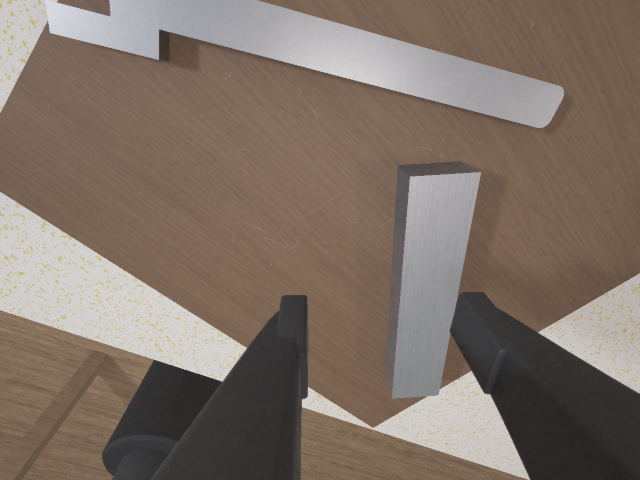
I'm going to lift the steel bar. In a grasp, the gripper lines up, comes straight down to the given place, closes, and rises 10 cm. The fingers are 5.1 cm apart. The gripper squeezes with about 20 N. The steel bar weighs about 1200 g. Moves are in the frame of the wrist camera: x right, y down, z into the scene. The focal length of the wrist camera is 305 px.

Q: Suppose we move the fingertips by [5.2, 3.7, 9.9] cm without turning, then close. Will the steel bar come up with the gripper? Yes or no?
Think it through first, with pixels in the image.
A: Open fingertips: [391, 334] and [465, 332]
Their height above the table: 2.7 cm
Way in: clear.
Between the pads: nothing. They close 0.3 cm short of it.
Answer: No
